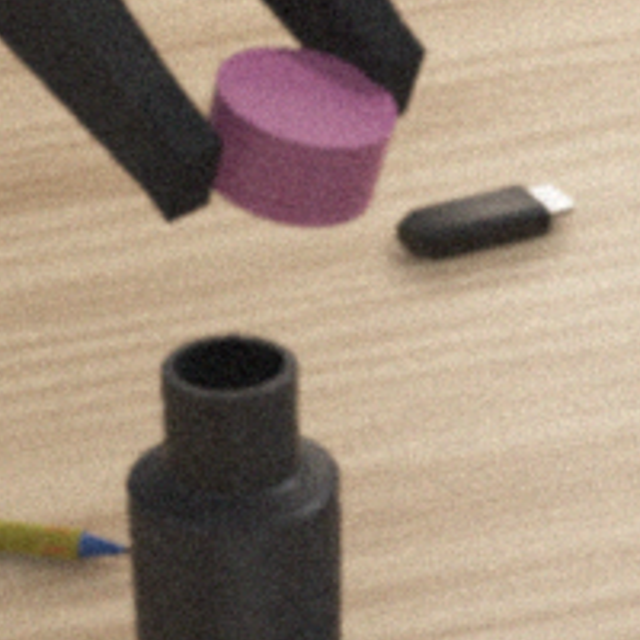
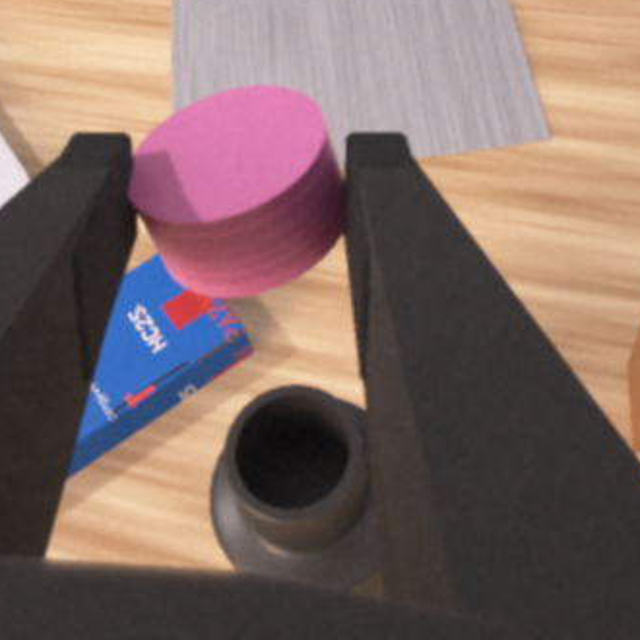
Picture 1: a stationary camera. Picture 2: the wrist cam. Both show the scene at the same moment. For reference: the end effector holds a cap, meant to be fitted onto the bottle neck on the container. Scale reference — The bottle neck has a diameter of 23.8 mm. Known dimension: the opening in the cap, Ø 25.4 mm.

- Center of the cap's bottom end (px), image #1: [284, 177]
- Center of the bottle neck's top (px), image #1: [228, 364]
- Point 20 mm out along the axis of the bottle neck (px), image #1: [224, 255]
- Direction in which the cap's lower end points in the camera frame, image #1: [-0.20, 0.70, 0.69]
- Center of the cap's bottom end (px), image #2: [255, 224]
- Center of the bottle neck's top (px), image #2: [292, 450]
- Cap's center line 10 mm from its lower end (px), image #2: [234, 172]
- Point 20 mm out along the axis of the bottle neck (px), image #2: [273, 404]
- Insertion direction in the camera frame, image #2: [0.14, 0.58, 0.80]
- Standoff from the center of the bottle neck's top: 40.5 mm
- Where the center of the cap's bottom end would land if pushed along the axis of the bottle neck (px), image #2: [294, 345]
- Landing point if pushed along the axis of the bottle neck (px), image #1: [289, 408]

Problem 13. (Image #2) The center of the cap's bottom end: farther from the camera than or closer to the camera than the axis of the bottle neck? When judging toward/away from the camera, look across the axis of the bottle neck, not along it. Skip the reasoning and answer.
Farther

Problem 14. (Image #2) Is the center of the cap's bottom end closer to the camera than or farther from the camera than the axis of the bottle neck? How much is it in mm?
Farther, 17.9 mm

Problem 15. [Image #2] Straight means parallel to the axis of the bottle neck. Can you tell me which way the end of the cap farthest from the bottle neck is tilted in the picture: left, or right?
Left

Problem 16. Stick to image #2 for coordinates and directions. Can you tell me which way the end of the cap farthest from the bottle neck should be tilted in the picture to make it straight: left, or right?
Right

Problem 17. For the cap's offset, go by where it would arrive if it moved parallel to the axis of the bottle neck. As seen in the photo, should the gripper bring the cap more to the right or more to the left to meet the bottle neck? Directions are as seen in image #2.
It should bring it more to the left.

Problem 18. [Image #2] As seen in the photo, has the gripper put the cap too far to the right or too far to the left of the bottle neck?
It has put it too far to the right.

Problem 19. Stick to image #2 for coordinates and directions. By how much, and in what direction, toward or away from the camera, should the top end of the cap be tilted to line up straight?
16° toward the camera

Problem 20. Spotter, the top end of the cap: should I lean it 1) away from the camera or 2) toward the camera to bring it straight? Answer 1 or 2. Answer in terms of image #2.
2

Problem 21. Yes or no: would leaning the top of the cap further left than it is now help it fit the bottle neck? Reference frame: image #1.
yes

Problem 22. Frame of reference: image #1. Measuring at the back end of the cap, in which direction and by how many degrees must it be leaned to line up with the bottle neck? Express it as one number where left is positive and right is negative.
+15°
